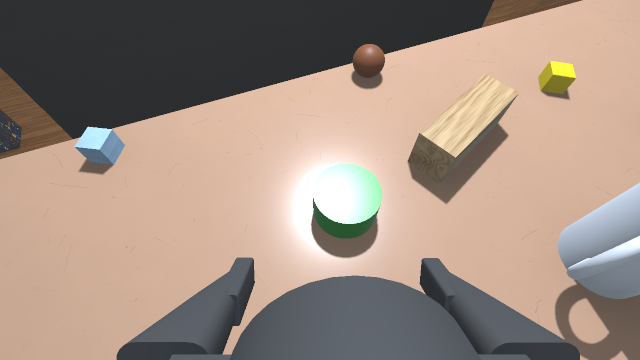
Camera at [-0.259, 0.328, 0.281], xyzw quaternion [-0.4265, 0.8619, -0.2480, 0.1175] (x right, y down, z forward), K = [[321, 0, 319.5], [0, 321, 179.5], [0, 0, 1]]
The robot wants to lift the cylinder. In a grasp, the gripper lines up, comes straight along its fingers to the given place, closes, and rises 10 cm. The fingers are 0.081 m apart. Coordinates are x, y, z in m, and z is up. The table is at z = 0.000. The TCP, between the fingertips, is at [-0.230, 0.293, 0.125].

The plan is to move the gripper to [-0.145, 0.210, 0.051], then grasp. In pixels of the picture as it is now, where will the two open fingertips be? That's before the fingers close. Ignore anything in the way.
[299, 161] and [392, 161]

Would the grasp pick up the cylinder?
No

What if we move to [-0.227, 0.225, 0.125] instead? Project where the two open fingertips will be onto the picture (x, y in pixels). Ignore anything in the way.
[357, 193] and [501, 193]

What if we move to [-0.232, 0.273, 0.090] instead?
[296, 269] and [431, 270]

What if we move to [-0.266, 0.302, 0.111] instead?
[284, 352] and [457, 352]

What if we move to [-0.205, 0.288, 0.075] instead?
[254, 258] and [378, 258]

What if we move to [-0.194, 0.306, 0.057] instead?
[228, 268] and [343, 268]

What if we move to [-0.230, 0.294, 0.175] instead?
[228, 232] and [456, 233]

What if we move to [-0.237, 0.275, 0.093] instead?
[297, 277] and [436, 277]

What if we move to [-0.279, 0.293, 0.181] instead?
[315, 355] and [608, 355]
